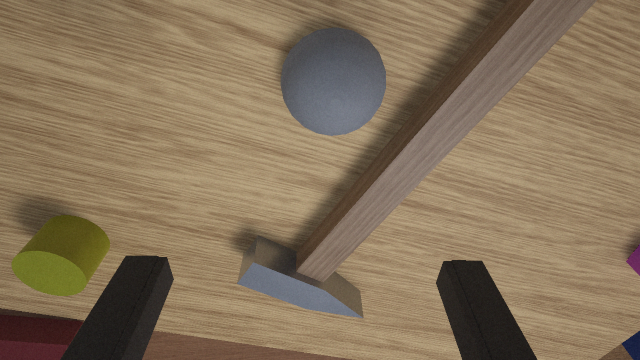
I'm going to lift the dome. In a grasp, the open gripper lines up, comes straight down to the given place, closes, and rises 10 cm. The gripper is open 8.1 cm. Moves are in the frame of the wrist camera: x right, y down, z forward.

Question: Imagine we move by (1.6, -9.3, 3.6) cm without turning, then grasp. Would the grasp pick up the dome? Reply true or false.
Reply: false

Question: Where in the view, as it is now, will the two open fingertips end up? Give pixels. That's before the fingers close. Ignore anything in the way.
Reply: (247, 13) and (447, 20)

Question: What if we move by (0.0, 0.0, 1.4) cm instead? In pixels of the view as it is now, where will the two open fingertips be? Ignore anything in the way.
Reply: (188, 257) and (425, 261)

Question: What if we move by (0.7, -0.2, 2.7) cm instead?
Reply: (219, 245) and (432, 249)

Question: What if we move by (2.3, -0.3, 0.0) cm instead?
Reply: (249, 258) and (515, 262)
